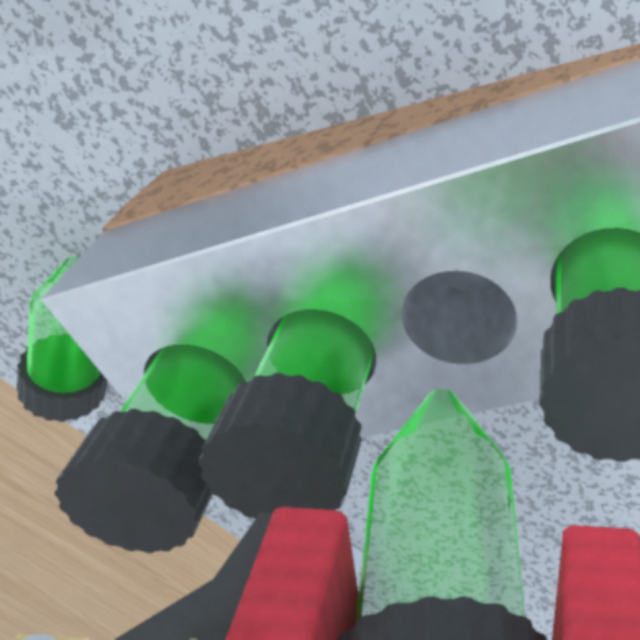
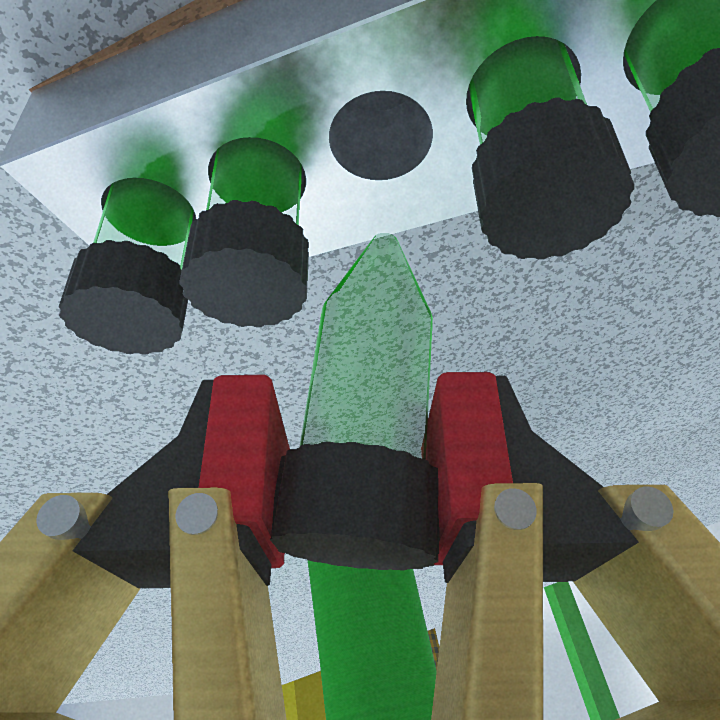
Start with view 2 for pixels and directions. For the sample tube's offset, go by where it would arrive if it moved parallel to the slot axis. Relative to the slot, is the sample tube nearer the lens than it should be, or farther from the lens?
Farther
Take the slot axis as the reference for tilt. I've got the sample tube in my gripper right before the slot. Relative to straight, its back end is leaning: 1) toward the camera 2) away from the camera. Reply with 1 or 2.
2
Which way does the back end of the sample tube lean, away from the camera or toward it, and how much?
Away from the camera, 2 degrees.
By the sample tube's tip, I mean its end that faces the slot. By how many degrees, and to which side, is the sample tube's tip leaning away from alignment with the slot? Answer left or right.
7 degrees, right
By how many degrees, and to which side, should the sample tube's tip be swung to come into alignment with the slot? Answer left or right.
7 degrees, left
